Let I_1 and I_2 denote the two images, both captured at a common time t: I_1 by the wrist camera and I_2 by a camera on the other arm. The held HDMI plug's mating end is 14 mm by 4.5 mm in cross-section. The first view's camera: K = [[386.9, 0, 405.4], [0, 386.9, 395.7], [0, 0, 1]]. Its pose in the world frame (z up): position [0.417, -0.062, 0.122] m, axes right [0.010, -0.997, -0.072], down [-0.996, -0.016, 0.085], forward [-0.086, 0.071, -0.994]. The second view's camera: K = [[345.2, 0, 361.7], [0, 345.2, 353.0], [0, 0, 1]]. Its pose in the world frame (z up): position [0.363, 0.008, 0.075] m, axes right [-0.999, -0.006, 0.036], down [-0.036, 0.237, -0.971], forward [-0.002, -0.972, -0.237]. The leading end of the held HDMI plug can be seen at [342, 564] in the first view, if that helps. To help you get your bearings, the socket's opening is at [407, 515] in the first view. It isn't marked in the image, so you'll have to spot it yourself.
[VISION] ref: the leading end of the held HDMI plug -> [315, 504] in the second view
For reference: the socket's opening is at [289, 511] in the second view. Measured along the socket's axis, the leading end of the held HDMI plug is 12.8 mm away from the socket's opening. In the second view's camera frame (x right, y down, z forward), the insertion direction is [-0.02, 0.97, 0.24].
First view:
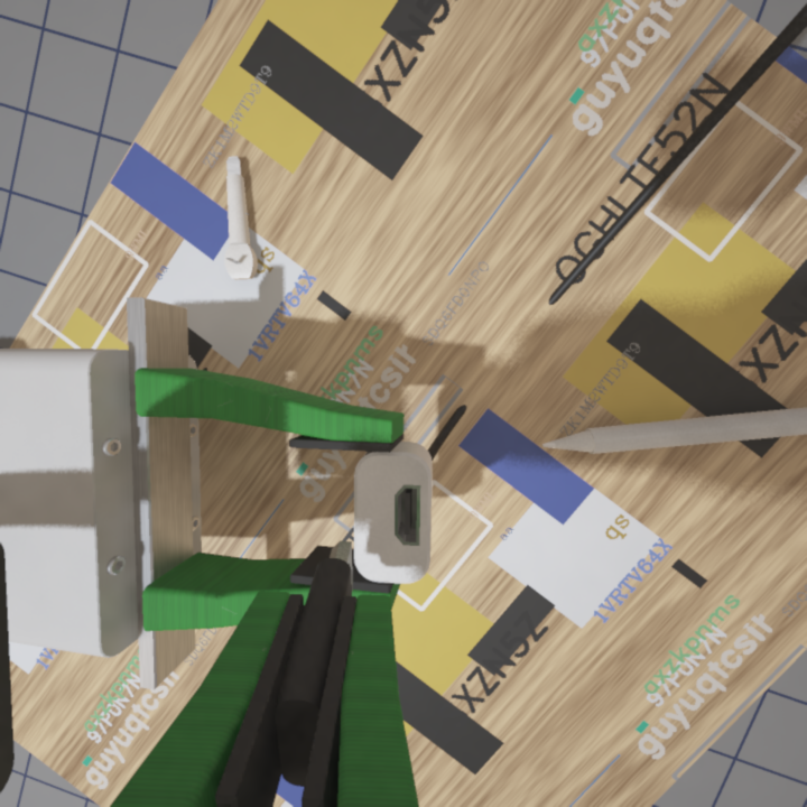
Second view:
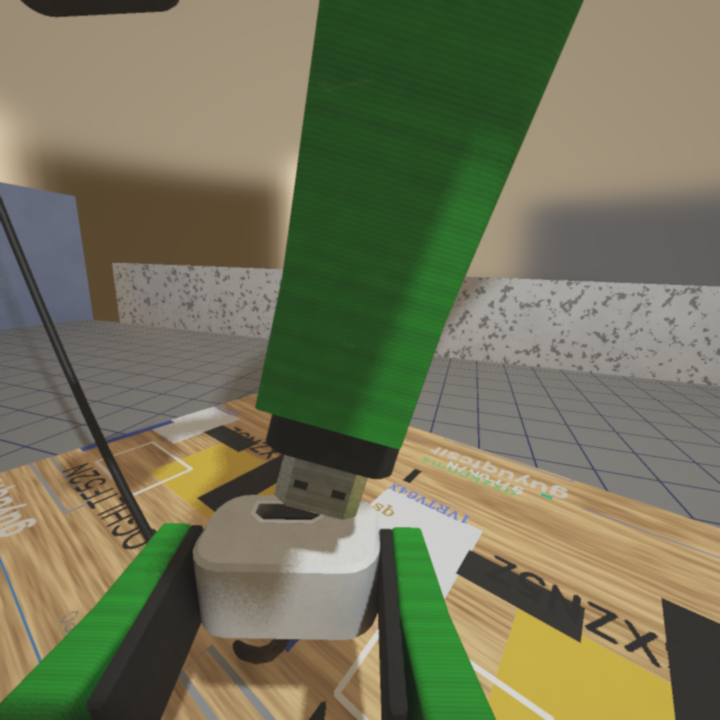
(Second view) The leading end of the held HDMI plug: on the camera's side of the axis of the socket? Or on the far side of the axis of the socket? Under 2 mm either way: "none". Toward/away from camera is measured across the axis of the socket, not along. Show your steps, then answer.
The second view: tip at [315, 504], socket at [289, 511]
The first view: tip at [342, 564], socket at [407, 515]
Let g be the gap along the axis, d the offset away from the second view's camera, and s the offset to the right in the second view
s ≈ 4.7 mm
In the second view it looks 0.5 mm out along the axis: 0.79 g + 0.62 d - 0.02 s = 0.5
In the first view it looks -12.5 mm across the axis (right is positive): 0.93 d + 0.37 s = -12.5
Solving: g = 12.8 mm, d = -15.3 mm
So: camera's side
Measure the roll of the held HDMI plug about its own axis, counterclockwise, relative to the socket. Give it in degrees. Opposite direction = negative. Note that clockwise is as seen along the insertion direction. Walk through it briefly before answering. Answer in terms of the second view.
Across its tip, its midline runs from [274, 493] to [355, 516]
Matched to the socket, that would run from [274, 494] to [355, 515]
So it's rolled about 2° clockwise
So: -2
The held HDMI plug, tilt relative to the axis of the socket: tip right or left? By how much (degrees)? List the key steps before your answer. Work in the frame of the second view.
Tip at [315, 504]
10 mm back along its center line: [330, 450]
If it were straight, that would be at [314, 450]
The difference has a component of 16.6 px right
At about 6.29 px/mm, that's 16.6 / 6.29 = 2.6 mm
Its back end leans asin(2.6 / 10) = 15° that way, so its tip points left
So: 15 degrees left
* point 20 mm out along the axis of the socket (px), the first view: [400, 550]
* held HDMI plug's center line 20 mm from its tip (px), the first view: [324, 644]
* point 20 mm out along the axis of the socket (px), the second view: [286, 426]
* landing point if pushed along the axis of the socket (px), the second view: [316, 567]
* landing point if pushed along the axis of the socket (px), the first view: [354, 541]
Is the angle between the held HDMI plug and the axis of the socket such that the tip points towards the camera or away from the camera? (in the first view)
towards
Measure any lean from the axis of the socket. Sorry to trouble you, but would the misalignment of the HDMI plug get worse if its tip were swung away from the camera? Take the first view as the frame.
No
